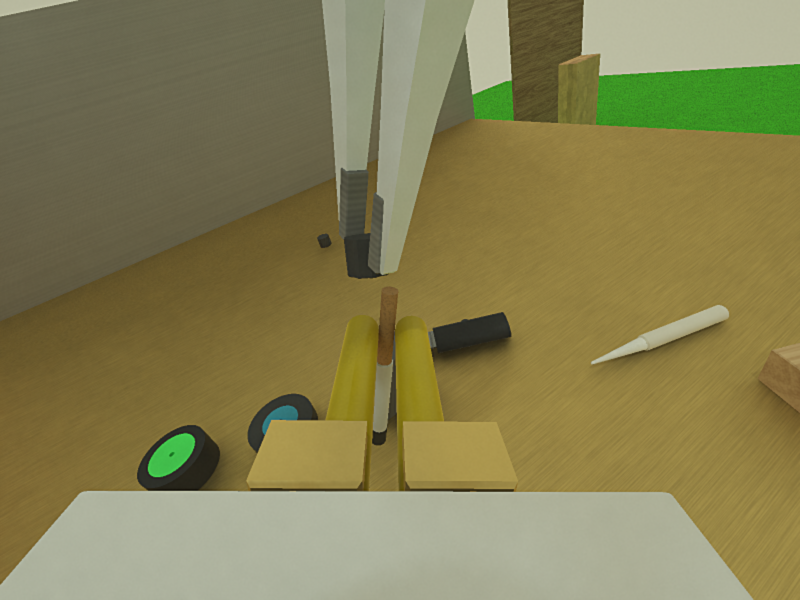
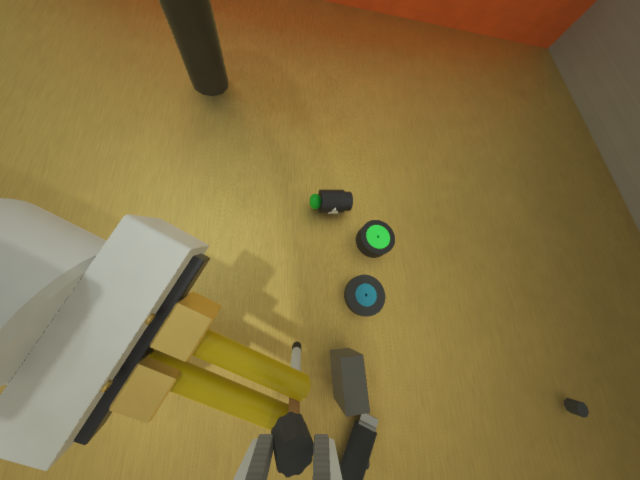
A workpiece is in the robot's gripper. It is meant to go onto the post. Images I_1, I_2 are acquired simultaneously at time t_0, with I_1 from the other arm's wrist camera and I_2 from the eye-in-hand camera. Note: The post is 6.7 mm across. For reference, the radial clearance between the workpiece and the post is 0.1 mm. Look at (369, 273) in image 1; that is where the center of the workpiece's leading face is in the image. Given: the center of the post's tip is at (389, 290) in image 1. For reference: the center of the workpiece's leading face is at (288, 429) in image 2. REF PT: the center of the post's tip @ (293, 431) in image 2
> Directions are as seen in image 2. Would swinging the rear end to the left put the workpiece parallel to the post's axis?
Yes
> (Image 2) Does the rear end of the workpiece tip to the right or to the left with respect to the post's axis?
Right
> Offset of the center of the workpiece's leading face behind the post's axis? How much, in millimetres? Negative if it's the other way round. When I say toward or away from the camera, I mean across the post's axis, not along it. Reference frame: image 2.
-10.4
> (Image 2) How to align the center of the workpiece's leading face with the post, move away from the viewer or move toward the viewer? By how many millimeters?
Away, 10.4 mm
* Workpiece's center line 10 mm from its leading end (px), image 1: (367, 246)
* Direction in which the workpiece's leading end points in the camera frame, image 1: [0.07, 0.95, 0.30]
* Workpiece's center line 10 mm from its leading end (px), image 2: (293, 448)
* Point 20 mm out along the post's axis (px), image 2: (291, 472)
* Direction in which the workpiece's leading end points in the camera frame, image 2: [-0.36, -0.01, 0.93]
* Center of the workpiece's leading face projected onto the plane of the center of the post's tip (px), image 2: (289, 411)
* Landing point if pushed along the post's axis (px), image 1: (368, 298)
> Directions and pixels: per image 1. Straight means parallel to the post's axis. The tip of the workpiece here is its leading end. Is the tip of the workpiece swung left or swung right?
It's swung right.
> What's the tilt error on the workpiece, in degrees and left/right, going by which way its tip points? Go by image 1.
8.2° right
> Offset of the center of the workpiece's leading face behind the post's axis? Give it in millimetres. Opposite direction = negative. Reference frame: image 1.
-6.9
